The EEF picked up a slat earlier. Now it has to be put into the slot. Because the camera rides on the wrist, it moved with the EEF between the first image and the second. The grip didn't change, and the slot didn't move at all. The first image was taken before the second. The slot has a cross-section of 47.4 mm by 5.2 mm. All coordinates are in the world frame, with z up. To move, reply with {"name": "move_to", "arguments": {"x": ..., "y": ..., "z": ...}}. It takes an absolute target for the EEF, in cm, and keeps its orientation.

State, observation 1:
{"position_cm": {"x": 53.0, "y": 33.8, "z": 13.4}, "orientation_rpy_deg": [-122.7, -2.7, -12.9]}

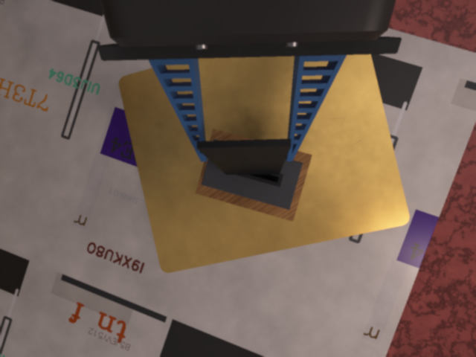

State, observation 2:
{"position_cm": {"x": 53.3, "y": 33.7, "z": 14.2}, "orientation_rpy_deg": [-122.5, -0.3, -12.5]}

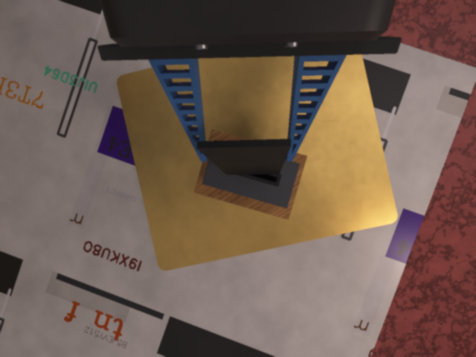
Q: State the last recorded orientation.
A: [-122.5, -0.3, -12.5]

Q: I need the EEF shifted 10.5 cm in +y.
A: {"name": "move_to", "arguments": {"x": 53.3, "y": 44.2, "z": 14.2}}
